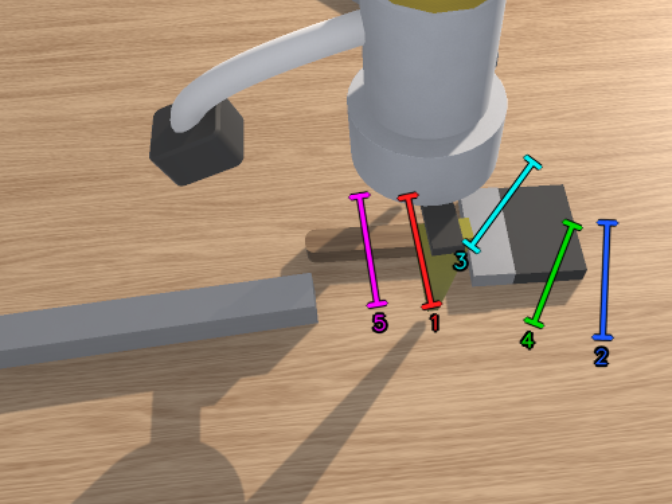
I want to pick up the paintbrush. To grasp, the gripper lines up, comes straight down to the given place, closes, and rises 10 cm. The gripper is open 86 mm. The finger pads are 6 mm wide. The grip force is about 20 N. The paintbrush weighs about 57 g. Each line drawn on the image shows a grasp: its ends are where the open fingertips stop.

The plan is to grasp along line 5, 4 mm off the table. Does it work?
Yes
